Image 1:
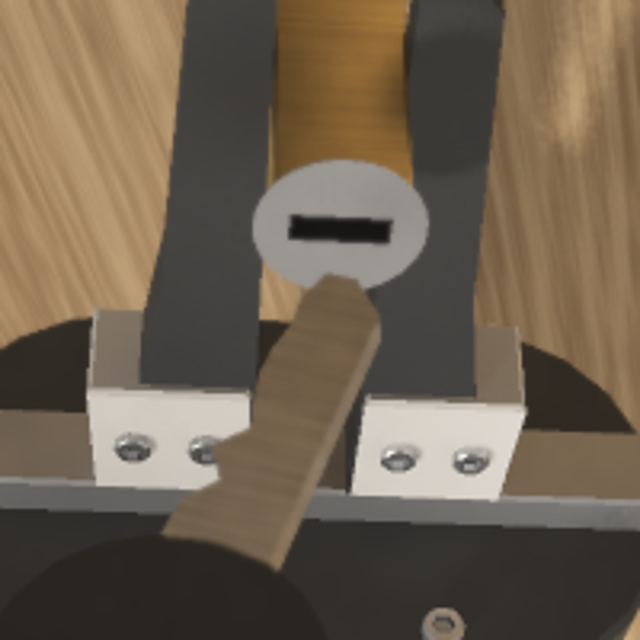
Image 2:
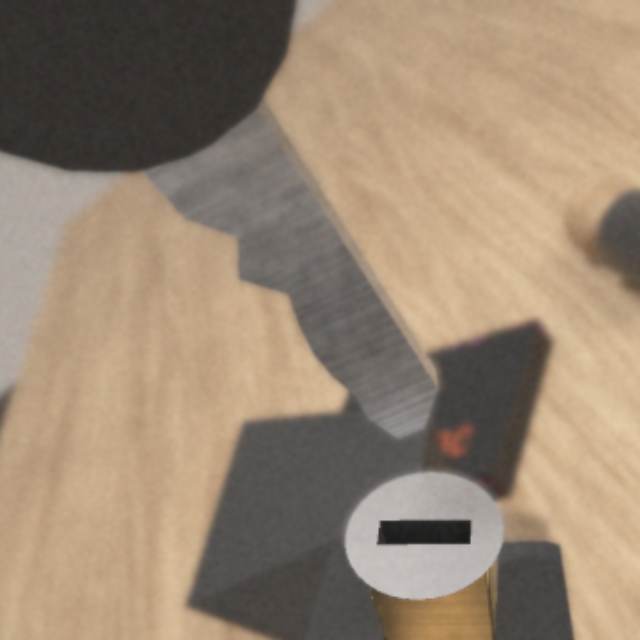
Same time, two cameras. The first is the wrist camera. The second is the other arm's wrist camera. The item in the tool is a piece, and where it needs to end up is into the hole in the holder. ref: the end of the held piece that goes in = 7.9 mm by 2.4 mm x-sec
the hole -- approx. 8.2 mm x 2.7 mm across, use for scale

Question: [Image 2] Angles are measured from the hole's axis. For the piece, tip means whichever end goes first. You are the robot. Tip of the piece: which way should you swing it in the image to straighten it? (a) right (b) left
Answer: b
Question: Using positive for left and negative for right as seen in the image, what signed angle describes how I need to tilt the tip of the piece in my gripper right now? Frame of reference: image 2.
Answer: 20°
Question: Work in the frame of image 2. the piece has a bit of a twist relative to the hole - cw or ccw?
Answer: ccw
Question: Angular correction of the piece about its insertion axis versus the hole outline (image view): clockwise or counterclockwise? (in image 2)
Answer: clockwise
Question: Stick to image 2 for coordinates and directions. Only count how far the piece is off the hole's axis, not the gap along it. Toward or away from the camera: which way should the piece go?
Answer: Toward the camera
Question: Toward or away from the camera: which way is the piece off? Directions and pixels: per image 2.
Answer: Away from the camera
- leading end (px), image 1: [342, 288]
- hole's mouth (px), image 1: [340, 229]
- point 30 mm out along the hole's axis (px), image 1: [345, 549]
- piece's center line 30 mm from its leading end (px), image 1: [189, 616]
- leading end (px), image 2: [410, 423]
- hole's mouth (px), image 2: [424, 532]
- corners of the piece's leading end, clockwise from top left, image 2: [396, 418], [422, 407], [424, 428], [398, 439]
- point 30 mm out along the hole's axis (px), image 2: [362, 219]
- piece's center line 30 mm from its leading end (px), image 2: [142, 51]
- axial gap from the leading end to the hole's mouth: 10 mm
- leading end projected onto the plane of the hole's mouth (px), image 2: [424, 499]
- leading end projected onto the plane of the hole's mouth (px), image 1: [340, 192]
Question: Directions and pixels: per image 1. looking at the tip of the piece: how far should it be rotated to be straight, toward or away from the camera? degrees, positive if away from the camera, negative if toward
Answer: -2°
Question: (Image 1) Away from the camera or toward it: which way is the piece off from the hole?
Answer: toward
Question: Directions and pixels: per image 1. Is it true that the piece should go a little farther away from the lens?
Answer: Yes
